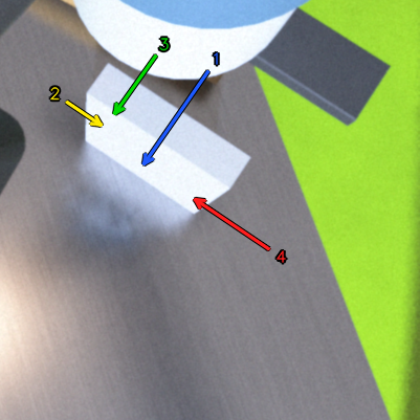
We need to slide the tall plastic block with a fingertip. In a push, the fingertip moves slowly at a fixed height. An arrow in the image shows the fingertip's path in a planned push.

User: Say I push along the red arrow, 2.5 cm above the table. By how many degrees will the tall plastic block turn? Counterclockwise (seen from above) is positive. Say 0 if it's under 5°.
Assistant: 0
